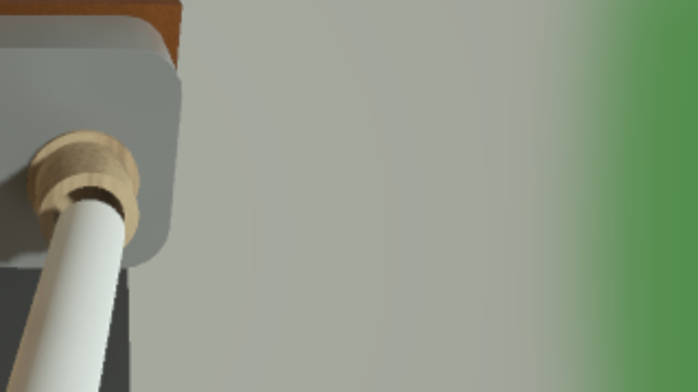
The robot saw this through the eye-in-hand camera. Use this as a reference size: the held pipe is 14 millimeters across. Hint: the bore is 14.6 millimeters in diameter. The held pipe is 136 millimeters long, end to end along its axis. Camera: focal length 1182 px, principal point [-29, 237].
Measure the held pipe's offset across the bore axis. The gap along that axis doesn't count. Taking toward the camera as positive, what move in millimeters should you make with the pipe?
1 mm
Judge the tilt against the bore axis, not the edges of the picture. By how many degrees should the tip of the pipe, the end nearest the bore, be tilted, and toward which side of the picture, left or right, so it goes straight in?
9.7° to the left
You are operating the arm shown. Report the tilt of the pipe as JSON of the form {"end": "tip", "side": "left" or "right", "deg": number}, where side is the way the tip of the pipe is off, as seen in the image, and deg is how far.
{"end": "tip", "side": "right", "deg": 9.7}
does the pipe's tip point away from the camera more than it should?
yes
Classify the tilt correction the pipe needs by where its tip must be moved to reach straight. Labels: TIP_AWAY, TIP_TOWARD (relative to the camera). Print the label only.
TIP_TOWARD
